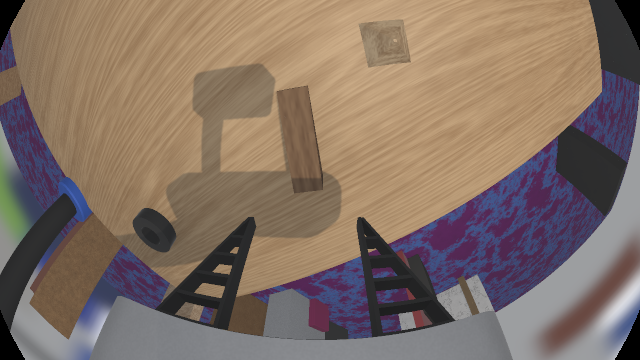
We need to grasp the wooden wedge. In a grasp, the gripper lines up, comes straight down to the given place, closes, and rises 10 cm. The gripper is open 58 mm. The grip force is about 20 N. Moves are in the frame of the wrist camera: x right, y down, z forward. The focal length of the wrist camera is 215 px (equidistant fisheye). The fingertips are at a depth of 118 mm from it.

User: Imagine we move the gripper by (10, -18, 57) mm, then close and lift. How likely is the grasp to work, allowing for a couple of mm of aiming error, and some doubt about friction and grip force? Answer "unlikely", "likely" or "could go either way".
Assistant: unlikely
